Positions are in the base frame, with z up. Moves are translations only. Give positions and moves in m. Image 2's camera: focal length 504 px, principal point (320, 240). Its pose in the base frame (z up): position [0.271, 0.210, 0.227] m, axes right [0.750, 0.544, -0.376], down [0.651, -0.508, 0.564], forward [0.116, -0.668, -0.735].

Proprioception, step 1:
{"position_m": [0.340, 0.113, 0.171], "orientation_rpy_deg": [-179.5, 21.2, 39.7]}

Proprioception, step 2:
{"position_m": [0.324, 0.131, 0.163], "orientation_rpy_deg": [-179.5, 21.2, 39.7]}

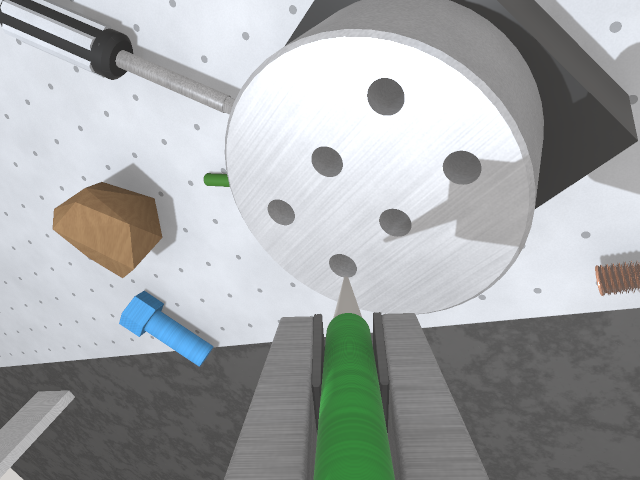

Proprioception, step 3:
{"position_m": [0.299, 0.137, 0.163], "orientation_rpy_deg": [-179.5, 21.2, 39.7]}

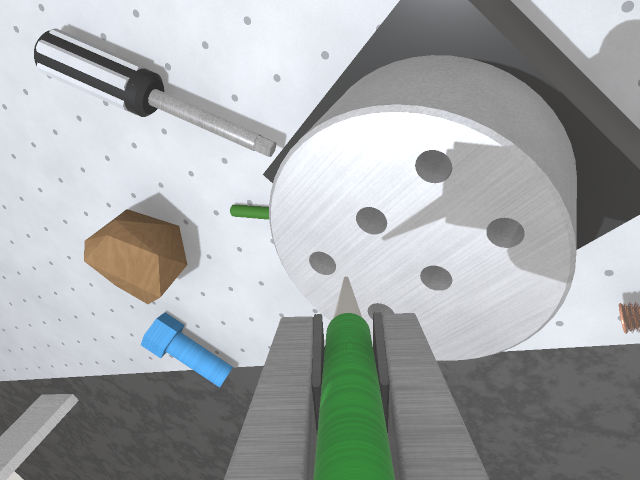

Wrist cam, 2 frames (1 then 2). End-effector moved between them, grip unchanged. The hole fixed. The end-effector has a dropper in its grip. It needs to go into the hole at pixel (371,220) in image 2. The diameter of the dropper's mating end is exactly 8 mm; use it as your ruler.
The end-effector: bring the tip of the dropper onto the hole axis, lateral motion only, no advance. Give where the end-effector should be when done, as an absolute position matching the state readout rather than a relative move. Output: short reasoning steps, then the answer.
Now at [0.299, 0.137, 0.163]
Move by [-0.003, 0.003, 0.000]
x: 0.299 - 0.003 = 0.296
y: 0.137 + 0.003 = 0.140
z: 0.163 + 0.000 = 0.163
=> [0.296, 0.140, 0.163]
